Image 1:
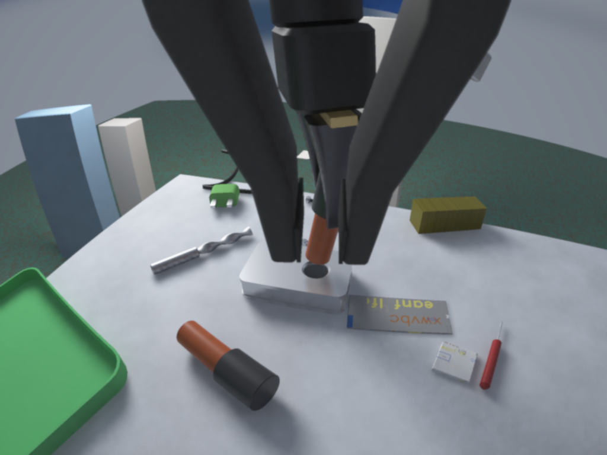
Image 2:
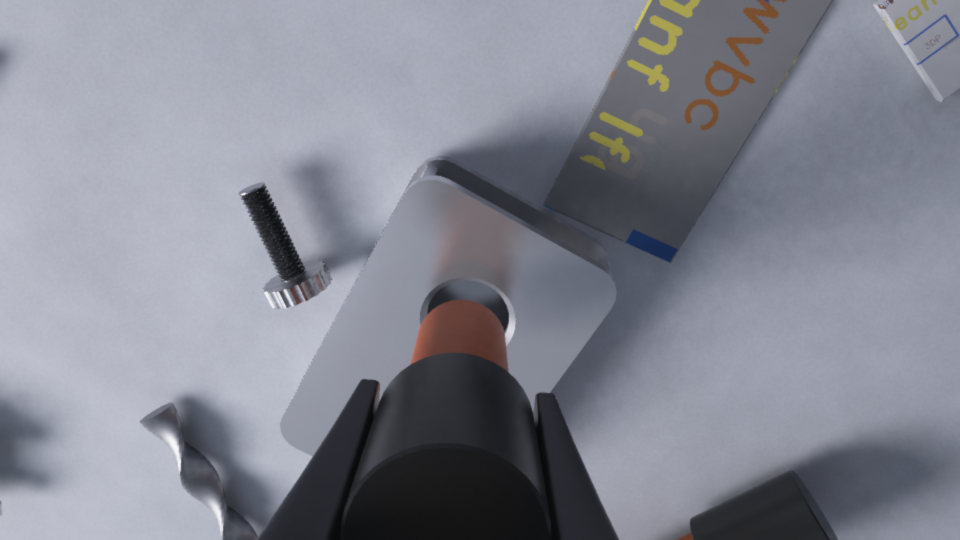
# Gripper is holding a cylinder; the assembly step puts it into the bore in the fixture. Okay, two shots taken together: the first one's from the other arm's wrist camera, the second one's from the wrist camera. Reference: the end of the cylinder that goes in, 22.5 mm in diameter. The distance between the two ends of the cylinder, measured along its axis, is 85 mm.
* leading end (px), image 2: x=461, y=342
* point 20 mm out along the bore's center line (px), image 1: x=316, y=251
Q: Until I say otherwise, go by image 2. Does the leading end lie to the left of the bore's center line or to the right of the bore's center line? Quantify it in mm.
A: left, 0.6 mm
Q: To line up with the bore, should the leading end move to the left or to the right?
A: right
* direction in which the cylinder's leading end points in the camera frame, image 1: [-0.18, 0.82, 0.55]
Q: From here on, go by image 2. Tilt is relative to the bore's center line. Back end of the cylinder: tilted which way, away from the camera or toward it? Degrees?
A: Toward the camera, 11°
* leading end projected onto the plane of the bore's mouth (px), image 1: x=317, y=268
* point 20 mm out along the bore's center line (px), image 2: x=461, y=358
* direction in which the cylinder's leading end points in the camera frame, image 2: [0.00, -0.24, 0.97]
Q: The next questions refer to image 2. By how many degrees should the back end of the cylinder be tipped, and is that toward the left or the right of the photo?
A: 2°, toward the left.
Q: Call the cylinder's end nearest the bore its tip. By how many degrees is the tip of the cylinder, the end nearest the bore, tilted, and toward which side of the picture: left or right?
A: 2° to the left
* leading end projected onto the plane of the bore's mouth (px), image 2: x=465, y=316
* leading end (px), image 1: x=317, y=256
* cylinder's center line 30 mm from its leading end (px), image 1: x=324, y=228
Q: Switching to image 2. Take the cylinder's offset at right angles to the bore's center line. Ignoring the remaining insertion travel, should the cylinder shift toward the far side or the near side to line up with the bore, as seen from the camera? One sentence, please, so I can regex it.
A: It should shift toward the far side.
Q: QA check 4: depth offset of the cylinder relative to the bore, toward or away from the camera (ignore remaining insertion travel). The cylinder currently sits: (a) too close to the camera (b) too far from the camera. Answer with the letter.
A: a
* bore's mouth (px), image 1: x=316, y=269
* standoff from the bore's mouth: 14.1 mm
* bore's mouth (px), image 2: x=467, y=320
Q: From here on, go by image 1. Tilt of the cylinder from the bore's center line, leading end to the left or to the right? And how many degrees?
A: left, 11°
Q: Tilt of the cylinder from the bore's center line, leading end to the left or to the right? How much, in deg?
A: left, 11°
